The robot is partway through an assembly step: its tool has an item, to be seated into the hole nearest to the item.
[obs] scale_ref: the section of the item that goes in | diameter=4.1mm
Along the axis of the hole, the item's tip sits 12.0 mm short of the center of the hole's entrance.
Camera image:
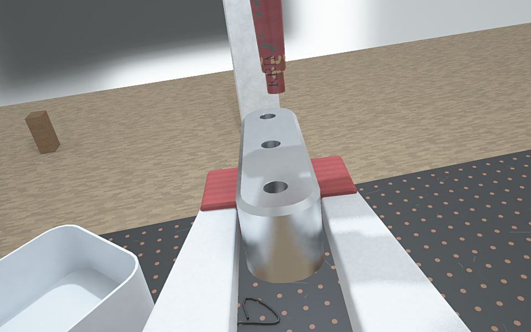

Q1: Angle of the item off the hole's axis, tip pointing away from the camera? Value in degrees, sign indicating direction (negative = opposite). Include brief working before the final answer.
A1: If it were straight, the item would be seen about 75° from end-on
It's seen about 77° from end-on
Its tail end leans 77 - 75 = 2° further from the camera, so its tip points nearer to the camera
=> -2
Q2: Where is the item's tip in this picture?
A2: (276, 91)
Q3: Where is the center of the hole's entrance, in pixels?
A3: (270, 144)
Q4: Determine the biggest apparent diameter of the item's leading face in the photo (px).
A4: 18
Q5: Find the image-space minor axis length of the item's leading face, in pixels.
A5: 4
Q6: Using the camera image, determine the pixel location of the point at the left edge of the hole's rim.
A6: (260, 145)
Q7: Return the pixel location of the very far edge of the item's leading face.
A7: (276, 89)
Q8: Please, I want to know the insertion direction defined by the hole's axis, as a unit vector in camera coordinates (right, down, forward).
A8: [0.11, 0.89, 0.43]
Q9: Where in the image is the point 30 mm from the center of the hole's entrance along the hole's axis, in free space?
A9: (254, 8)
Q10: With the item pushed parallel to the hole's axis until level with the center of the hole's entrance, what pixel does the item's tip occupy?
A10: (281, 140)
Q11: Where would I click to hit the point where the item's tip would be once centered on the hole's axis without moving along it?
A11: (264, 94)
